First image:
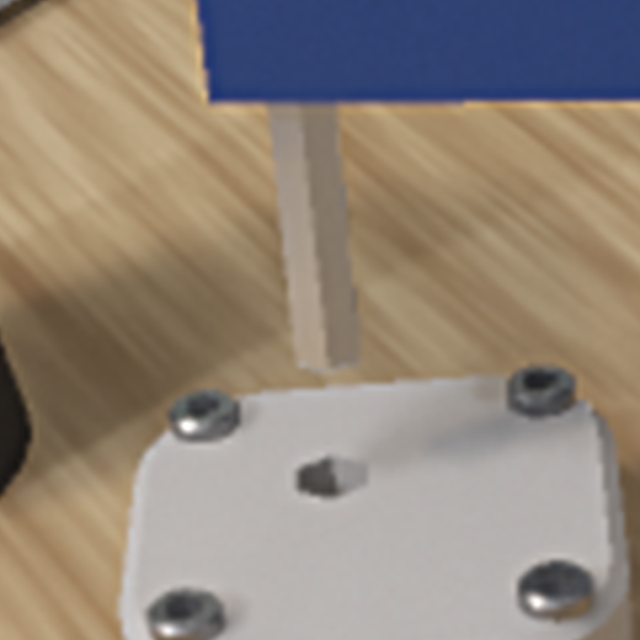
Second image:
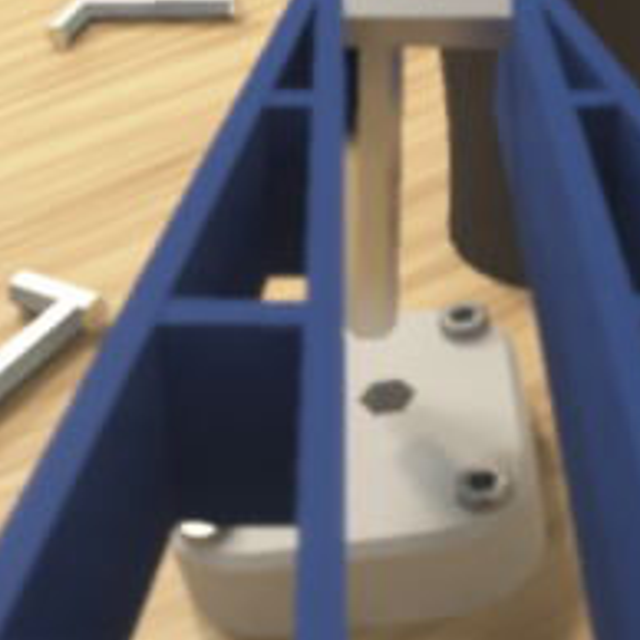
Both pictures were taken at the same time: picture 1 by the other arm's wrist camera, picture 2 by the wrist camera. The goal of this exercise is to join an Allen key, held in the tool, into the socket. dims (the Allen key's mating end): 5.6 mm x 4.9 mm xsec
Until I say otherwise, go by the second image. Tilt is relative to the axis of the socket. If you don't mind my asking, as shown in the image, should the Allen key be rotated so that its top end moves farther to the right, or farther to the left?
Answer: Its top end should move 10.0° farther to the left.

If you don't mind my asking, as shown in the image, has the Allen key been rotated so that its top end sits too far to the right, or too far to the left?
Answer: Its top end sits 10.0° too far to the right.

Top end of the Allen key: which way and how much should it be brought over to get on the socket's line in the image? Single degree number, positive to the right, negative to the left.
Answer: -10.0°

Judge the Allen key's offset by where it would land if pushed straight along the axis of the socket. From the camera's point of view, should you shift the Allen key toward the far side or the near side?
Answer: The far side
